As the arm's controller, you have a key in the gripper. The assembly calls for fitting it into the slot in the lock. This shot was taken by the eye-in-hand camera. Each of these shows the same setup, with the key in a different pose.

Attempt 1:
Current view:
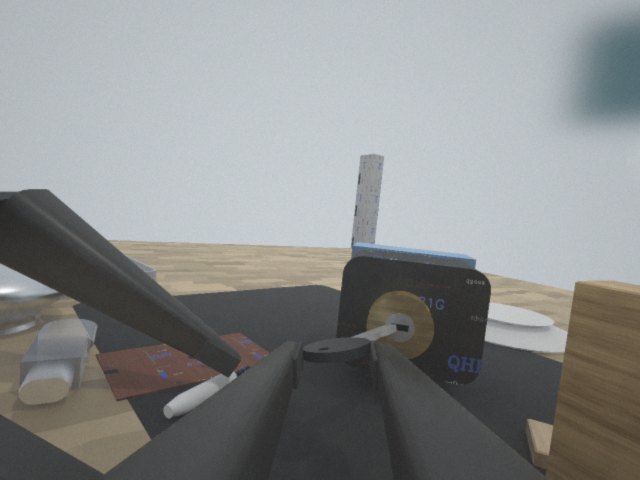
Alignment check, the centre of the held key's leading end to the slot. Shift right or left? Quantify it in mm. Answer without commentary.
Right, 3 mm
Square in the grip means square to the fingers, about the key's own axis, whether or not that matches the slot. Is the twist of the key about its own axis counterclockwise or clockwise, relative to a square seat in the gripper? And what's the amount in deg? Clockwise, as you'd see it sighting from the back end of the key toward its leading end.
Counterclockwise, 8°
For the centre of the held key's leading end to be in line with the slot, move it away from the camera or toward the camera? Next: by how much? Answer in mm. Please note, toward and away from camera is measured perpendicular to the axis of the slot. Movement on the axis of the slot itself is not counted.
Away, 1 mm
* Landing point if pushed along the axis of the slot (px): (394, 326)
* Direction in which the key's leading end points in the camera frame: [0.65, -0.01, 0.76]
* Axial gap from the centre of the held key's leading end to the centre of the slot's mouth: 2 mm

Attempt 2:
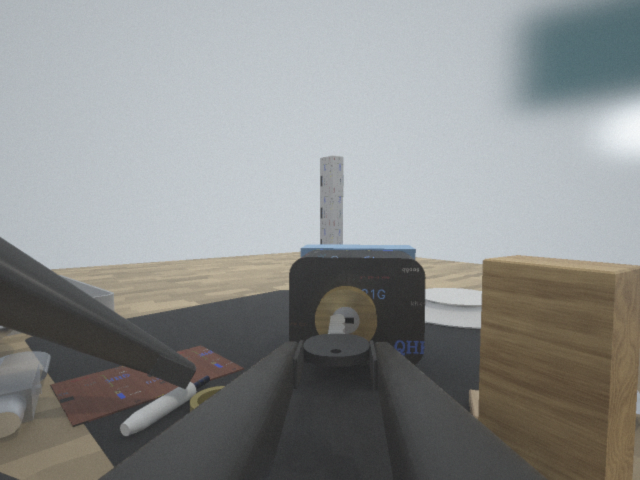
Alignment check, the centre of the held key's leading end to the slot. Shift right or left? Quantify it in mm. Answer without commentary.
Right, 4 mm
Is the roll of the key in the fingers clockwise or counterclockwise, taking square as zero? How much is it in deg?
0°
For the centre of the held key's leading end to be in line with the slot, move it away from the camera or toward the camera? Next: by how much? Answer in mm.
Away, 1 mm
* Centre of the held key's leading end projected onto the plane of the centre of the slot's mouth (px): (338, 315)
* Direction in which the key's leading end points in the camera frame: [0.07, -0.07, 1.00]
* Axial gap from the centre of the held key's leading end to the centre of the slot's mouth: 2 mm

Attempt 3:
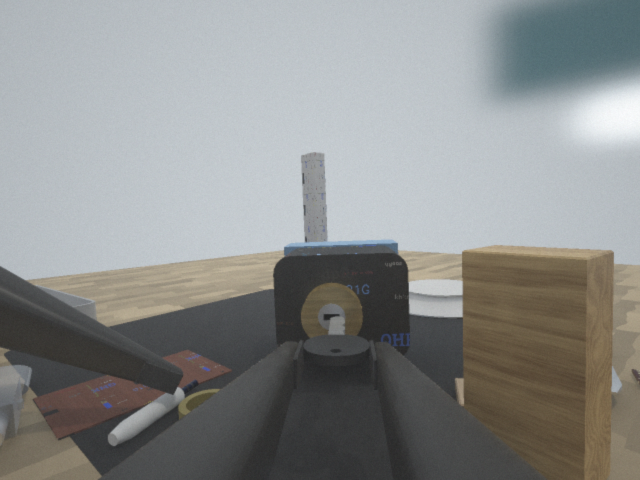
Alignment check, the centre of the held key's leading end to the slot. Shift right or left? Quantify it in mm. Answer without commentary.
Left, 3 mm
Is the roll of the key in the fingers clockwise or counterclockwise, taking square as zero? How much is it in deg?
0°
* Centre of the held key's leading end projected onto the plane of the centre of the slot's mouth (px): (338, 317)
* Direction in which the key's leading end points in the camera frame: [0.07, -0.04, 1.00]
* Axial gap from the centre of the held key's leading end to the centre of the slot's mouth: 2 mm

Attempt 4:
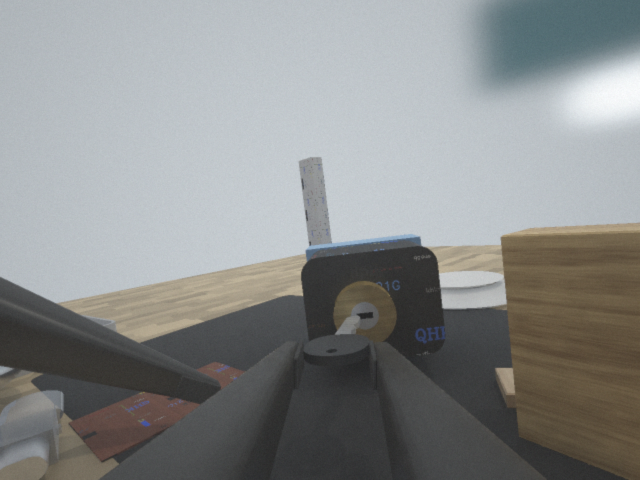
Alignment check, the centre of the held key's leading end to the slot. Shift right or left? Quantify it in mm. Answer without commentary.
Right, 4 mm
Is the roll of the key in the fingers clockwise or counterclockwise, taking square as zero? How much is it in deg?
Counterclockwise, 6°
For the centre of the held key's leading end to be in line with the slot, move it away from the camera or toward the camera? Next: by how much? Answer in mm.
0 mm
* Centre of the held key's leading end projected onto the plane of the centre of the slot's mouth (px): (355, 317)
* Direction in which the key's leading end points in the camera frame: [0.26, -0.06, 0.96]
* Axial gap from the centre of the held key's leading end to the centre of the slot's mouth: 2 mm

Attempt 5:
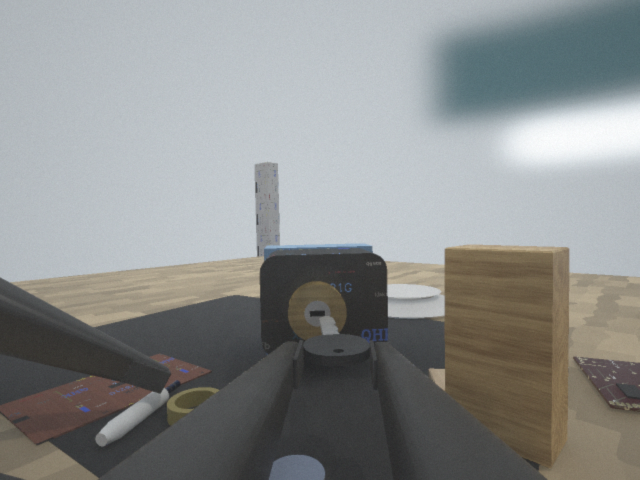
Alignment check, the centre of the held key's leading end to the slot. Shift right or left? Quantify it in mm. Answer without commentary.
Left, 4 mm
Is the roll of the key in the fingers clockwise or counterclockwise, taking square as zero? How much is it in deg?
0°
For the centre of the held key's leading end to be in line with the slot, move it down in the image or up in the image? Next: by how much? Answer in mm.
0 mm
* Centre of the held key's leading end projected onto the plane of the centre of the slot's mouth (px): (324, 312)
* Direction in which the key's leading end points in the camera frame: [-0.07, -0.05, 1.00]
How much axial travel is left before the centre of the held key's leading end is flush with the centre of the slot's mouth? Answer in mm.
Hard to tell from nearly end-on: about 6 to 26 mm. A side view would settle it.

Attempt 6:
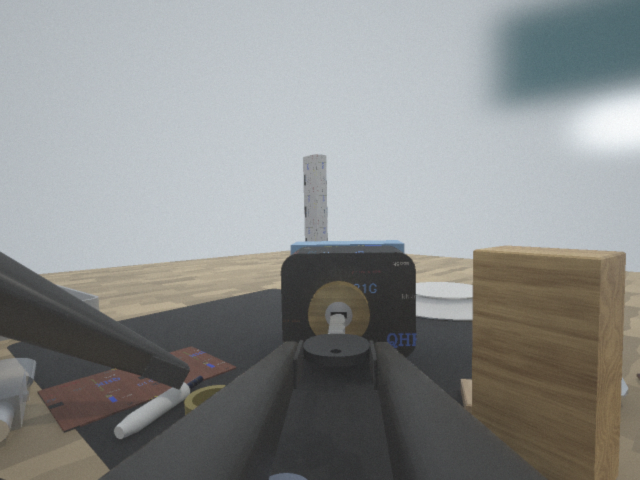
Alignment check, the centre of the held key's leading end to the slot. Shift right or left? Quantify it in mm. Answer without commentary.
0 mm
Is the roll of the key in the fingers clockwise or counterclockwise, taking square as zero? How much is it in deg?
0°
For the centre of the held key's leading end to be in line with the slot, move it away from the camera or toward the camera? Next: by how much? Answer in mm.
0 mm
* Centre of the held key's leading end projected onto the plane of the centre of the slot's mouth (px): (338, 315)
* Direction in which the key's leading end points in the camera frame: [0.07, -0.07, 1.00]
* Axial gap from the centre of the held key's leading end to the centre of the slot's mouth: 3 mm
